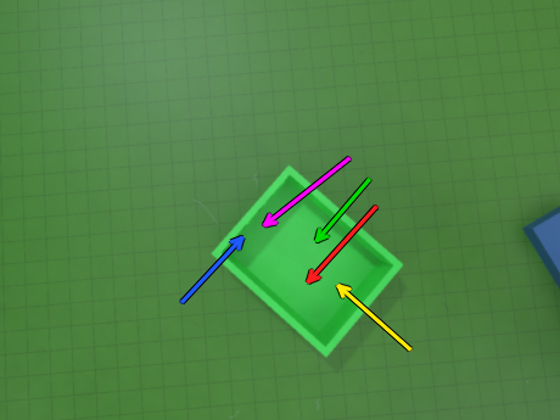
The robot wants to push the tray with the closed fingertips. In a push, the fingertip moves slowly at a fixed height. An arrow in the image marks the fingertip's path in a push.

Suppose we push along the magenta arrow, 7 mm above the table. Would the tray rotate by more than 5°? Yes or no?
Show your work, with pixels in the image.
The push goes from (348, 158) to (265, 224).
In the image, it goes mostly left.
The center of mass is at (304, 256).
The push's line passes above the center of mass.
Pushing left, above the center of mass, turns it counterclockwise.
Answer: Yes
